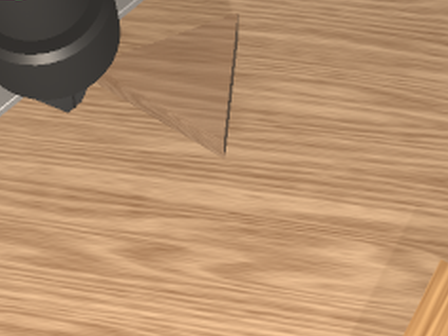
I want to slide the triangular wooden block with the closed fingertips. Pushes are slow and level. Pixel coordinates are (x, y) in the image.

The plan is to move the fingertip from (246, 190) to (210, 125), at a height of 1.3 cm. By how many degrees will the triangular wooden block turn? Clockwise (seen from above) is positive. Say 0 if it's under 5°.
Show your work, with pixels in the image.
In the image, it goes mostly up.
The center of mass is at (185, 81).
The push's line passes through the center of mass.
Pushing up, through the center of mass, slides it with almost no turn.
Answer: 0
